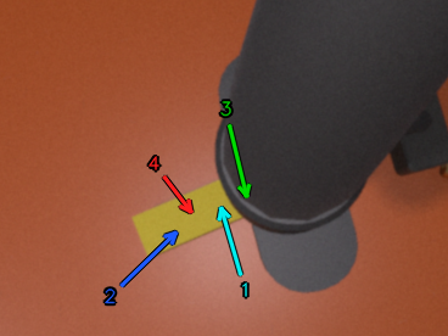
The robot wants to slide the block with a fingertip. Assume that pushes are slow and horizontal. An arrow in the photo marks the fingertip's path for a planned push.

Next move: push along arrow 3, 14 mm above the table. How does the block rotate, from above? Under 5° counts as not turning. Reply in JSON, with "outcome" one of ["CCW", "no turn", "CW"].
{"outcome": "CW"}
